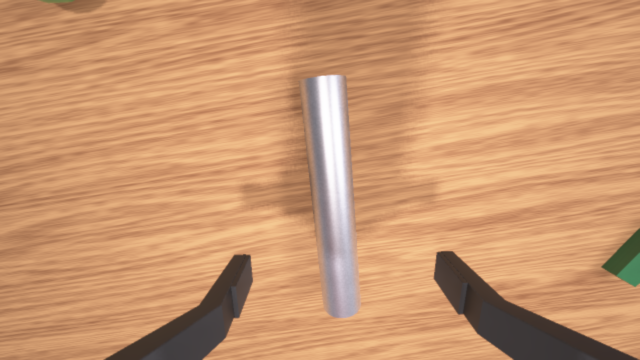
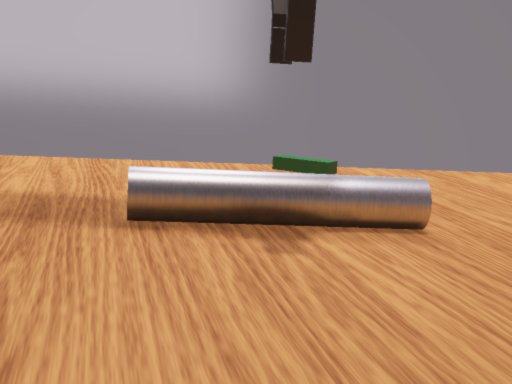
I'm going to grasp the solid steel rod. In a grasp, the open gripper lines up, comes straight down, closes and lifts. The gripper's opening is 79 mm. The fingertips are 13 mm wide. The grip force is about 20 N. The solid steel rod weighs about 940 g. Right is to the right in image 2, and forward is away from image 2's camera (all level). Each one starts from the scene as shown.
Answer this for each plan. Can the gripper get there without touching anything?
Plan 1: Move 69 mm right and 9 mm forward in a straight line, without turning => Yes
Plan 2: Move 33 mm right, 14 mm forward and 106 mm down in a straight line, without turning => No
